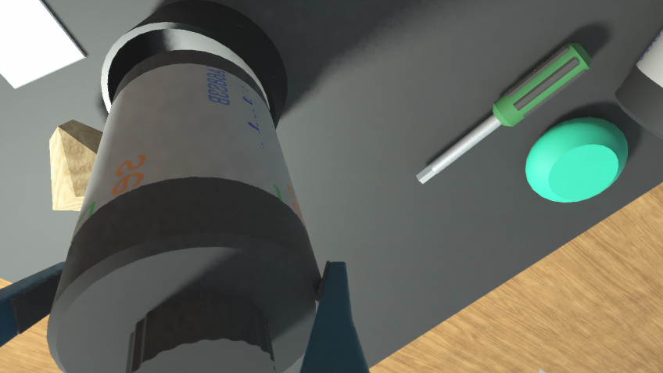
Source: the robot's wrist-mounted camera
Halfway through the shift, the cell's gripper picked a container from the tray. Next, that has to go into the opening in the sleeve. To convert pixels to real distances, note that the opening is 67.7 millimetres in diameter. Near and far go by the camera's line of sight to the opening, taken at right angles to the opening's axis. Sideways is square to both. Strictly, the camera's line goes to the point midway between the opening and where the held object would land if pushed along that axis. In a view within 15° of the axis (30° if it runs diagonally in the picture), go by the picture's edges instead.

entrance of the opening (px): (191, 108)
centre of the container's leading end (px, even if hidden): (195, 119)
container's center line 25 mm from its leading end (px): (196, 150)
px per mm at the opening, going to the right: 2.6
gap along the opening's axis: 10.0 mm
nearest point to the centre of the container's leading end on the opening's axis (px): (183, 120)
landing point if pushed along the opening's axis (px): (203, 108)
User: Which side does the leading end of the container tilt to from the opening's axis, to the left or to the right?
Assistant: left
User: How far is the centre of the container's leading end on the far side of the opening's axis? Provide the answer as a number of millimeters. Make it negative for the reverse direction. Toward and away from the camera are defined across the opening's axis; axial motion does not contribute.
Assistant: -3.6
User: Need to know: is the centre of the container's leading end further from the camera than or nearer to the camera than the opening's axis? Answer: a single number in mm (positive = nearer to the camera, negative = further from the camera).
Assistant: 3.6
